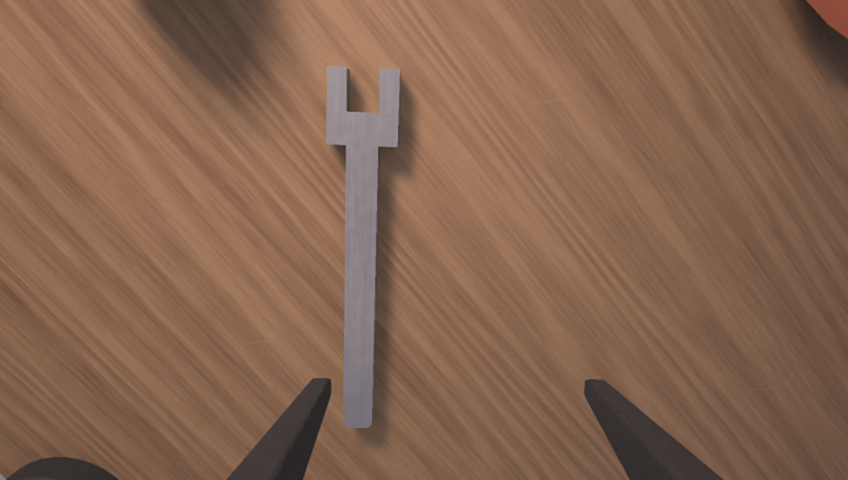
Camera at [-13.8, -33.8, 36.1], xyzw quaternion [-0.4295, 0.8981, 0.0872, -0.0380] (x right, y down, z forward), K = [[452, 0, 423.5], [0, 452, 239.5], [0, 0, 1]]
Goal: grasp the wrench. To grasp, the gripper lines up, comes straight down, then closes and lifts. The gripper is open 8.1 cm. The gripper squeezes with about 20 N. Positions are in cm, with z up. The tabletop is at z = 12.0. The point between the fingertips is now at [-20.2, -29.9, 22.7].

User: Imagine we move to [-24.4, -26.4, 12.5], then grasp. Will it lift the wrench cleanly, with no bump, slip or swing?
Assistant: No

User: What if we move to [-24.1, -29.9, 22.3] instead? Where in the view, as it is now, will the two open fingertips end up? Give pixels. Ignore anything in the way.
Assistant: [409, 462] and [646, 463]

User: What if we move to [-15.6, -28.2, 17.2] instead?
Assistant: [257, 266] and [446, 267]

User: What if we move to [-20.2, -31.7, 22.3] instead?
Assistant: [374, 349] and [625, 350]

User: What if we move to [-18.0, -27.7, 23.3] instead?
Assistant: [226, 384] and [489, 386]

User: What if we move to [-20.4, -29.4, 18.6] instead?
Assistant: [344, 346] and [541, 347]

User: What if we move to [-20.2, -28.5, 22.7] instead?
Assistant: [297, 411] and [547, 412]

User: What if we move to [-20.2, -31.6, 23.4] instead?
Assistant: [368, 365] and [637, 366]
